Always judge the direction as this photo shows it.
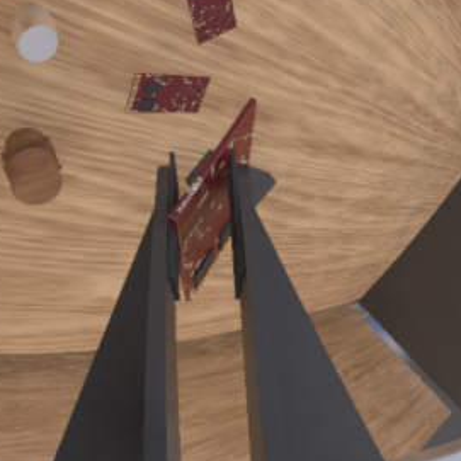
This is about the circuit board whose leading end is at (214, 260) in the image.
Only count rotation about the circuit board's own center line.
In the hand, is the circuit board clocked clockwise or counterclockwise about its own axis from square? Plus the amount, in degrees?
clockwise, 32 deg
